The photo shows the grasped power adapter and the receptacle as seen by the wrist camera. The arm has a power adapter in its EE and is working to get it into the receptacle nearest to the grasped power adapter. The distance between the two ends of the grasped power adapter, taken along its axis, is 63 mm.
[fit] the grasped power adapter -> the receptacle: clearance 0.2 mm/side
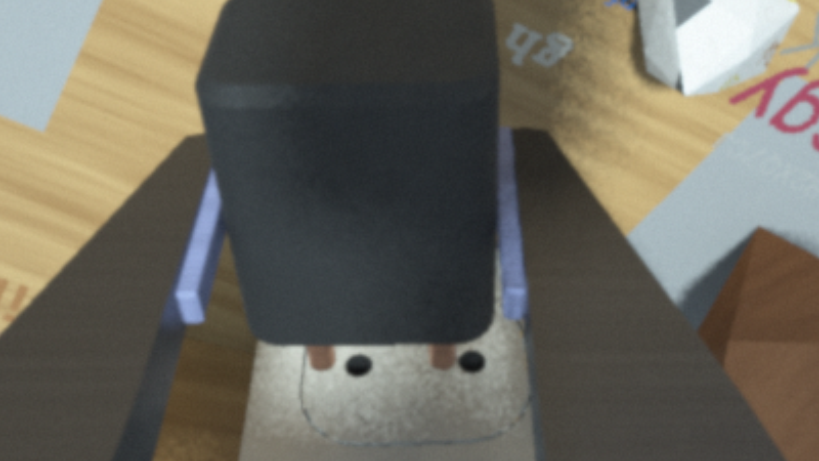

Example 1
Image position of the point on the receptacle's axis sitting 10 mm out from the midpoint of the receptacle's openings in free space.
(413, 324)

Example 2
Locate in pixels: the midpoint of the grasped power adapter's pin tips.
(382, 361)

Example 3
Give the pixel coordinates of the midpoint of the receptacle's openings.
(415, 363)

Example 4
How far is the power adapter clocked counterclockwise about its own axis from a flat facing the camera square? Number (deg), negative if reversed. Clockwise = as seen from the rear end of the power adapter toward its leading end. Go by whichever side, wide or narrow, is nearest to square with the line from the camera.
-7

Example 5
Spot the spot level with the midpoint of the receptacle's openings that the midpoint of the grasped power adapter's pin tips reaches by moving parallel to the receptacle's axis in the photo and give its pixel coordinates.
(385, 389)

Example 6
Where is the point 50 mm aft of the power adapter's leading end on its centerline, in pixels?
(359, 112)

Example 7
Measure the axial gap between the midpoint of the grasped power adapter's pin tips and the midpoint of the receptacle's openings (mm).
7.3 mm

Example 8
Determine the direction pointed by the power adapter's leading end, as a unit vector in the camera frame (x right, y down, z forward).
[0.03, 0.79, 0.61]

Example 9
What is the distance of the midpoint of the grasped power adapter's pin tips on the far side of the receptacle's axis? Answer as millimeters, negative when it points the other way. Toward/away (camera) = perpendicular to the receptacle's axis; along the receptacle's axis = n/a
-4.6
